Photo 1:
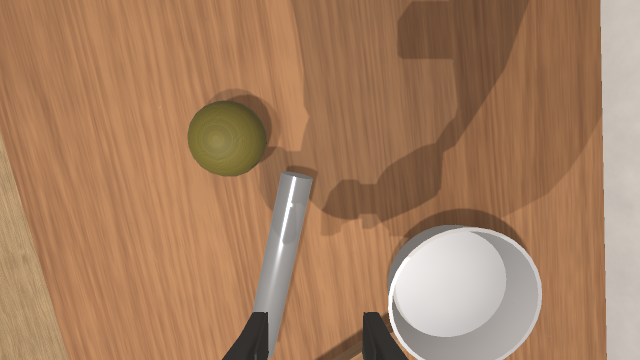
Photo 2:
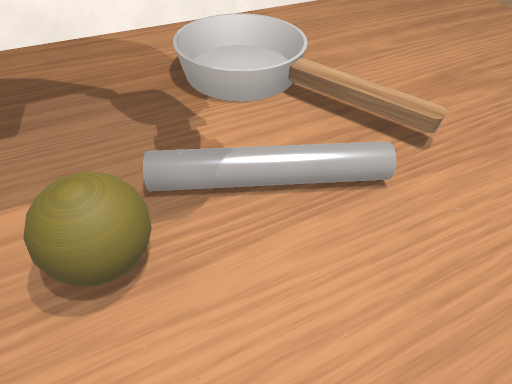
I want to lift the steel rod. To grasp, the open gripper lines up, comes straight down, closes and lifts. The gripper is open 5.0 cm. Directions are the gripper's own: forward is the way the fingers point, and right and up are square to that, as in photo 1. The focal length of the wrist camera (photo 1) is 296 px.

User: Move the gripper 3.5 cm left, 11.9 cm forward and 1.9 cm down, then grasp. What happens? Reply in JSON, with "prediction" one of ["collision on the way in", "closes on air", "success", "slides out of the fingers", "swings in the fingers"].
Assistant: {"prediction": "slides out of the fingers"}

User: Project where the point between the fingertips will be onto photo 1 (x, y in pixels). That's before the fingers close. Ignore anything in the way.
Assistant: (278, 268)

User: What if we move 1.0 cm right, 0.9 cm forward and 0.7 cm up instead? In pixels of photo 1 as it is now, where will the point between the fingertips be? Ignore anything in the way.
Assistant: (333, 310)

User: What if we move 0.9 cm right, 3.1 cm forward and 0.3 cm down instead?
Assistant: (330, 304)

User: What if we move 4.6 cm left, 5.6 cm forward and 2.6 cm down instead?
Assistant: (252, 316)

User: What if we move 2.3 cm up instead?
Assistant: (315, 291)

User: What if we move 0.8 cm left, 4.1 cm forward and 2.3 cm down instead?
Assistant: (304, 323)

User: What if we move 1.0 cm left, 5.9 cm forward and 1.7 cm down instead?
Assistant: (301, 302)

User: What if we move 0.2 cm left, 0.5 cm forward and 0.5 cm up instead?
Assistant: (311, 318)
